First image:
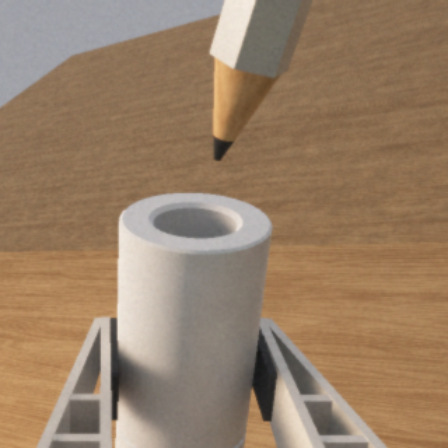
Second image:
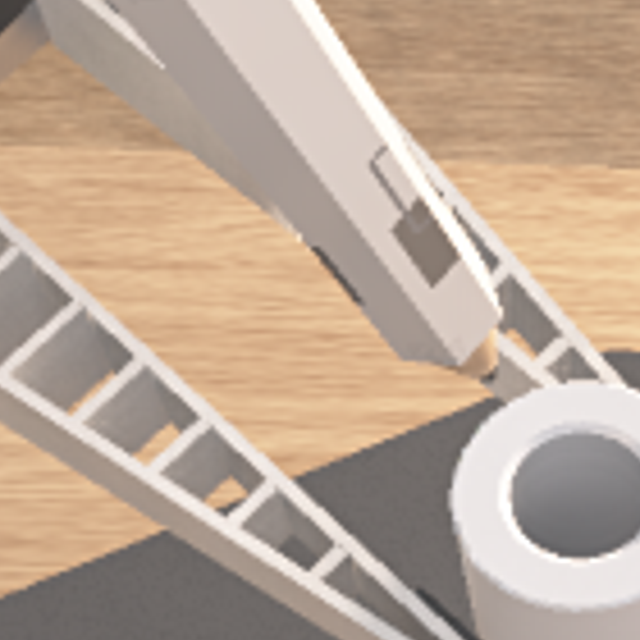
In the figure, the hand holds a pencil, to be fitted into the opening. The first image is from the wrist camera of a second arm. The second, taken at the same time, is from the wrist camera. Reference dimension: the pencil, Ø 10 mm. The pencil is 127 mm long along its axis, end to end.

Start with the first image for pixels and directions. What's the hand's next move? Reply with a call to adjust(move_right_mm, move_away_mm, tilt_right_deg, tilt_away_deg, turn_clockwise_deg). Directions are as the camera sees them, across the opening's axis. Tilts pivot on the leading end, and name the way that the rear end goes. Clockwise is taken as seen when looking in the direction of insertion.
adjust(-2.4, 8.4, -13, 4, 0)
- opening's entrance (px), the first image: (195, 219)
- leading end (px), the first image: (217, 159)
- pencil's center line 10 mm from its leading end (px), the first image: (241, 85)
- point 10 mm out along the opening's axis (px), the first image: (199, 154)
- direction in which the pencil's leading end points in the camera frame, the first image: [-0.21, 0.78, 0.59]
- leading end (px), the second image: (489, 377)
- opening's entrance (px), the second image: (579, 491)
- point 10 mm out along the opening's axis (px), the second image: (576, 439)
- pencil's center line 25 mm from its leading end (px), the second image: (393, 244)
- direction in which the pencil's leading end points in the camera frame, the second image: [0.44, 0.32, 0.84]
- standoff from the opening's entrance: 12.1 mm
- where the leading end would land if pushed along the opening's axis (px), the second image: (499, 443)
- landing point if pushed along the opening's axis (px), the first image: (210, 243)

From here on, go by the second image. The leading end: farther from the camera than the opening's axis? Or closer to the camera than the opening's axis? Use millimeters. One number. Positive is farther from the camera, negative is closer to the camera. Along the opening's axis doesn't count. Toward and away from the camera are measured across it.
5.8
